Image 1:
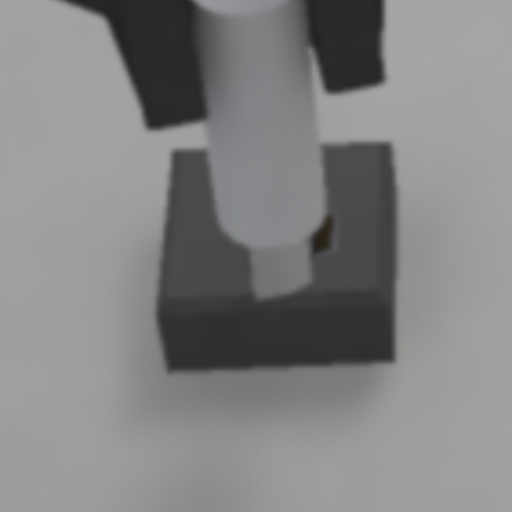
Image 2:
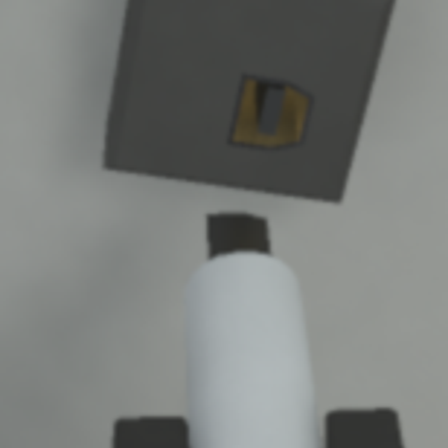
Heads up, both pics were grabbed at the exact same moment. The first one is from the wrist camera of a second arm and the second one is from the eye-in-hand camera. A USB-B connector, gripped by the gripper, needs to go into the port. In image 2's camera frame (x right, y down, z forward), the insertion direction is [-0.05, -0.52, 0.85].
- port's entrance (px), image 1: (303, 233)
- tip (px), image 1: (279, 272)
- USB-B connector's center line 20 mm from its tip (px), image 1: (266, 166)
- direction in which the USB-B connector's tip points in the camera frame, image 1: [-0.06, 0.69, 0.73]
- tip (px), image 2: (237, 238)
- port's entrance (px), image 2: (271, 115)
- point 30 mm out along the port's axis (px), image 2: (285, 254)
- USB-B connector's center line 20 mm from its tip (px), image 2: (246, 341)
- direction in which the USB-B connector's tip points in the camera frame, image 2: [-0.07, -0.54, 0.84]
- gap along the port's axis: 7.5 mm
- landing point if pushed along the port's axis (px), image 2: (235, 205)
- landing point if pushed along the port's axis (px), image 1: (285, 310)
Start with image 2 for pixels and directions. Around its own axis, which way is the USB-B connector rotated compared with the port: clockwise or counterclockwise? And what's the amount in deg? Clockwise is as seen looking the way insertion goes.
13° counterclockwise
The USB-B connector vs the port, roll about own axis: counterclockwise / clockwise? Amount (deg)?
13° counterclockwise
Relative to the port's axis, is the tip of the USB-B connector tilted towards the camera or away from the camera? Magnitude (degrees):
1° towards
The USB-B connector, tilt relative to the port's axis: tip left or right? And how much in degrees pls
1° left
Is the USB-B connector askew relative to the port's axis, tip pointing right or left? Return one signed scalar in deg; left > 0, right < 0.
1
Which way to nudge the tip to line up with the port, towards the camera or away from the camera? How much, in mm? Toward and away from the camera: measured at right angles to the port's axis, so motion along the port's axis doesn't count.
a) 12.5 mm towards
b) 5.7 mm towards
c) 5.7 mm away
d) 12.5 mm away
a
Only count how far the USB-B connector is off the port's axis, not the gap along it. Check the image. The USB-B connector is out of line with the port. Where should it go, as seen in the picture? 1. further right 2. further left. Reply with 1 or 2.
1
